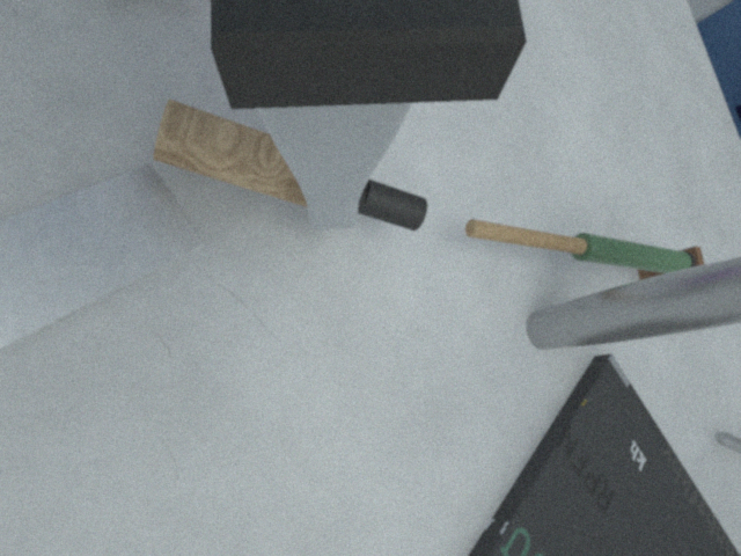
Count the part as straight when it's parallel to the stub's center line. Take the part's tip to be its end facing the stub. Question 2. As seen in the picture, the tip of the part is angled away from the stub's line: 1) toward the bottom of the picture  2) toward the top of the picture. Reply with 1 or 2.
1
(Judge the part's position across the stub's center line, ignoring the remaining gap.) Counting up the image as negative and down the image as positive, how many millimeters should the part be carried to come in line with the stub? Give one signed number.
+1.5 mm
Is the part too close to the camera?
Yes.
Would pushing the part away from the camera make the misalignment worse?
No
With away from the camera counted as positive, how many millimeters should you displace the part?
2.6 mm
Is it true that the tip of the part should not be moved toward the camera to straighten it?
Yes
